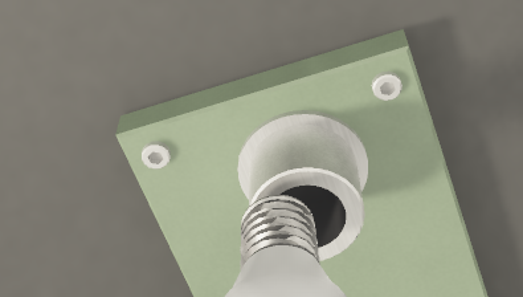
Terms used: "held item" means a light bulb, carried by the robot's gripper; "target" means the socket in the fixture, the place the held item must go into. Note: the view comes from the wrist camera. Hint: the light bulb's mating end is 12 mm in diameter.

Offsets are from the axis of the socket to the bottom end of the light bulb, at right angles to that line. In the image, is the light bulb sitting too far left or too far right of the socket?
Left
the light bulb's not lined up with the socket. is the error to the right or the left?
to the left
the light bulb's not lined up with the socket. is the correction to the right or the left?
to the right
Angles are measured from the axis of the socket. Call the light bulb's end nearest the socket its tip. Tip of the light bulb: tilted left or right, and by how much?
Left by 1.5°
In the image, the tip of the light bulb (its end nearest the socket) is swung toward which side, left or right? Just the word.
left
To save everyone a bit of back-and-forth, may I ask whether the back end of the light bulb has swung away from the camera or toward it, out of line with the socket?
Away
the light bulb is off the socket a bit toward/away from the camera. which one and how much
toward, 1.1 mm
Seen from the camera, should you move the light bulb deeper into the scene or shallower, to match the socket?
Deeper
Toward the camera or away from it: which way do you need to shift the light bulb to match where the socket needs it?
Away
